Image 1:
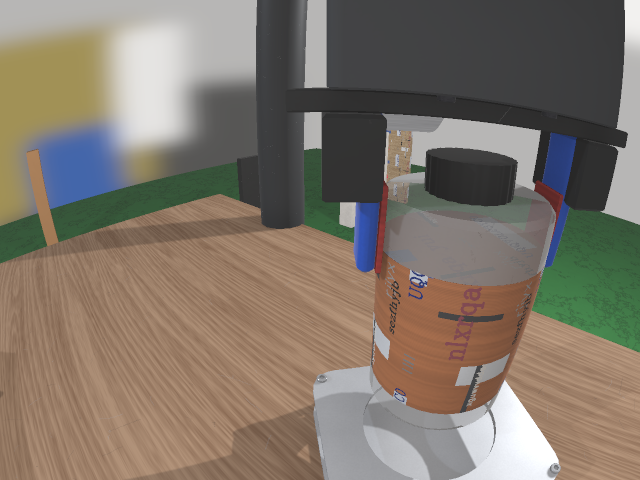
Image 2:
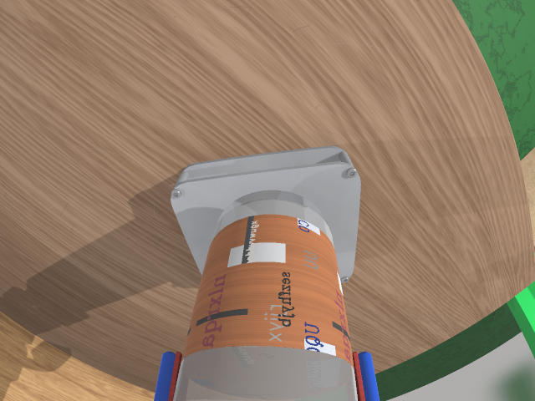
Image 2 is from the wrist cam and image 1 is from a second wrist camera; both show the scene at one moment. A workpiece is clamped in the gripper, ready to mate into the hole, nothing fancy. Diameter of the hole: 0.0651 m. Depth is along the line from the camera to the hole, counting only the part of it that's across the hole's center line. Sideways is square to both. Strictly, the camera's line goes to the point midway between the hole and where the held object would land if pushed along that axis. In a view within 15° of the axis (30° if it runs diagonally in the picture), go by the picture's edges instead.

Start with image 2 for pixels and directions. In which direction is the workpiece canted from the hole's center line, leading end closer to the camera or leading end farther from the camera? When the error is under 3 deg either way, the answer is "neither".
neither
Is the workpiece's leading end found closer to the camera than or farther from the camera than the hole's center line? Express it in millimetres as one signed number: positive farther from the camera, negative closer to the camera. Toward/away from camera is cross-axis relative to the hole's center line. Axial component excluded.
-11
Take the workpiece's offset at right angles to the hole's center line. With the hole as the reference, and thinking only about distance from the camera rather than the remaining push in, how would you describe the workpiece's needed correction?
Further from the camera
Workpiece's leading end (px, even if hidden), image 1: (434, 378)
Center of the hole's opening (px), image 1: (431, 421)
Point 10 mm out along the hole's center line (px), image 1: (436, 408)
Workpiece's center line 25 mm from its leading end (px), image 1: (444, 338)
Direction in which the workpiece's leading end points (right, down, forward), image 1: [0.04, 0.91, 0.41]
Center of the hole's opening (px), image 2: (271, 237)
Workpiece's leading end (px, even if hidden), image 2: (272, 245)
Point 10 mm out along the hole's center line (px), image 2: (271, 249)
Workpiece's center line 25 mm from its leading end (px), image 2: (271, 284)
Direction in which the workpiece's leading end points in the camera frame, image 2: [0.04, -0.58, 0.82]
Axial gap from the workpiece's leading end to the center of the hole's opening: 18 mm
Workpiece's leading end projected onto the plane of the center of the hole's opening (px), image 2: (272, 222)
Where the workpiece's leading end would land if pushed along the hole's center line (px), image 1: (426, 403)
